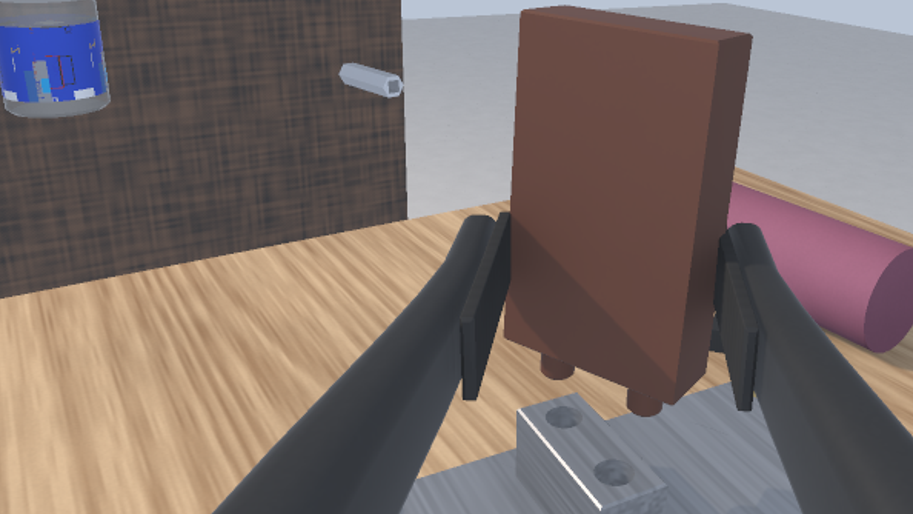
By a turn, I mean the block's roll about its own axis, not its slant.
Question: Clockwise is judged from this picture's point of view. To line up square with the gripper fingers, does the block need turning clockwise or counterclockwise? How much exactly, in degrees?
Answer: counterclockwise, 30°
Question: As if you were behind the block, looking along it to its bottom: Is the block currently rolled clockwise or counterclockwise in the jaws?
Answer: clockwise
